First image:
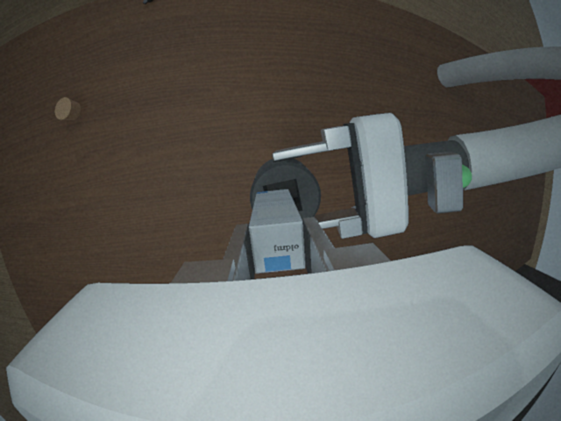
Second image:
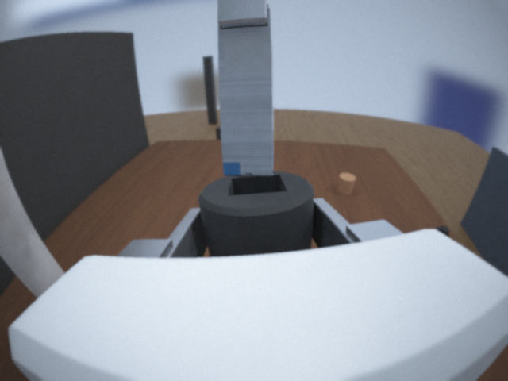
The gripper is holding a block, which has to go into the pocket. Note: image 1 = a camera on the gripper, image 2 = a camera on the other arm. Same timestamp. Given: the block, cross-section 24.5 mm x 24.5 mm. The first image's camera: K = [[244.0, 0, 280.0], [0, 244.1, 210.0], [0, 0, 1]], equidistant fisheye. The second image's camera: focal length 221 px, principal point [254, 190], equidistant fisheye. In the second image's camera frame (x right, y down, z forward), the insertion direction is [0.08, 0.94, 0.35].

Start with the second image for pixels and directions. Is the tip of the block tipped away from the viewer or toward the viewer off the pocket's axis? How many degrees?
2° away
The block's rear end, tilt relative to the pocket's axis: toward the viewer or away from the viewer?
Toward
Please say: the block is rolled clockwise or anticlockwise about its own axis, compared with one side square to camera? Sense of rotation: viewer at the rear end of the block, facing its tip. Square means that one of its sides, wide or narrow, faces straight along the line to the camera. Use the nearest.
Clockwise
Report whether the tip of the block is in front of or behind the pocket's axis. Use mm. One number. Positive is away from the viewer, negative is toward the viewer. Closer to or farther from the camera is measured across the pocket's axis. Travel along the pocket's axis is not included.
+8.3
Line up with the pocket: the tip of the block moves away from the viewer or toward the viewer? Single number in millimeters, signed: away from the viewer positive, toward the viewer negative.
-8.3
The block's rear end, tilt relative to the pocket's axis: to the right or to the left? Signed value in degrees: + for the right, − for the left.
+3
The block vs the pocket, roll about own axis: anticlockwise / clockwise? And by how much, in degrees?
7° clockwise
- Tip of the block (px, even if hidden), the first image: [273, 205]
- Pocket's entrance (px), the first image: [283, 198]
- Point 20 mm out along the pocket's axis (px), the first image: [284, 205]
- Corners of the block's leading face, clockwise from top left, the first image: [258, 193], [286, 190], [289, 217], [261, 220]
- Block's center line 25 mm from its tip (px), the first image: [274, 214]
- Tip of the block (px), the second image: [250, 169]
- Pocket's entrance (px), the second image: [256, 184]
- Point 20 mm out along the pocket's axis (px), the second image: [253, 146]
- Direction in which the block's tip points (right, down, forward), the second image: [0.02, 0.93, 0.37]
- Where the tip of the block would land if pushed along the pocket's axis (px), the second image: [251, 179]
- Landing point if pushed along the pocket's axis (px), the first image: [273, 203]
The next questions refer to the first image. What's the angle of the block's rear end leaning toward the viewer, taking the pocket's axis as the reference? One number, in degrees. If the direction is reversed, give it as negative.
+3
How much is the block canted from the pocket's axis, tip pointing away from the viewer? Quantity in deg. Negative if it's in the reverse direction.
+3
